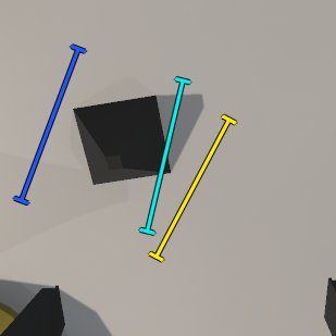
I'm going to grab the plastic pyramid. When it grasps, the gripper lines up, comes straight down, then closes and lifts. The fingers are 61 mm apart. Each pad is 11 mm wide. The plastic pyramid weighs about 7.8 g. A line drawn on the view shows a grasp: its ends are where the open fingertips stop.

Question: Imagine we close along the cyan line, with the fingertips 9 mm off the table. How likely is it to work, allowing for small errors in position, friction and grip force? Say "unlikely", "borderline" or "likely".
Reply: unlikely
